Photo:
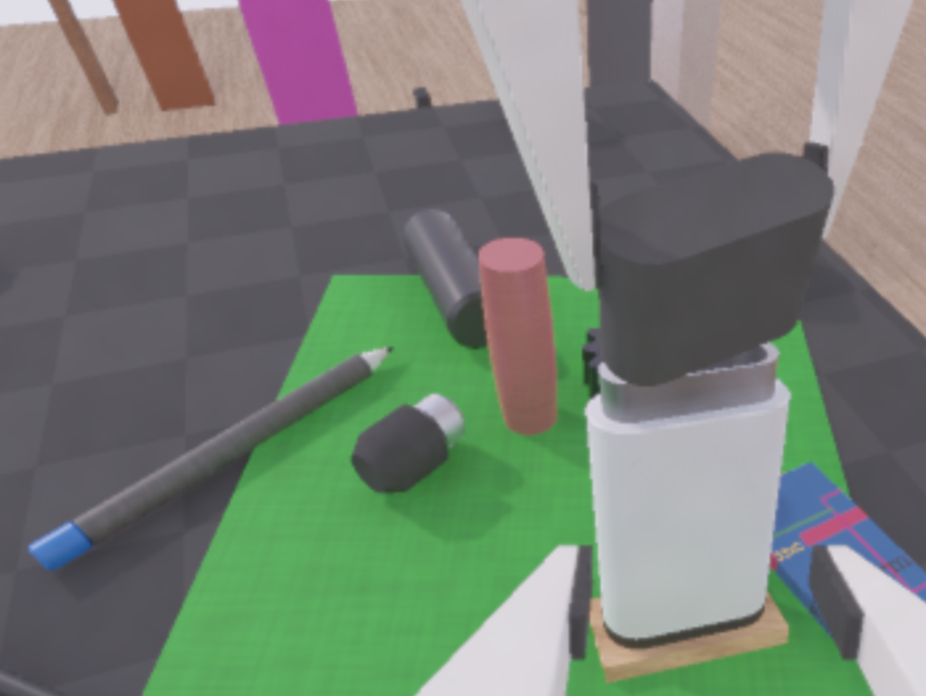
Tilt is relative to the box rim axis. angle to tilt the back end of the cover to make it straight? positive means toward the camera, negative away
-20°
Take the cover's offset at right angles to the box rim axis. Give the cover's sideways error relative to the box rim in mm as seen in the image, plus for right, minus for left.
+2.5 mm
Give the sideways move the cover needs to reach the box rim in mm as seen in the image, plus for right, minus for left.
-2.5 mm
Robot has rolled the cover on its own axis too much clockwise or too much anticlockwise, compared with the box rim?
anticlockwise
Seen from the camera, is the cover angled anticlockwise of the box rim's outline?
Yes
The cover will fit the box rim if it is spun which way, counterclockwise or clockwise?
clockwise
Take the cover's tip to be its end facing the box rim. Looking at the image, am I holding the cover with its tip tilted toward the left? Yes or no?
Yes
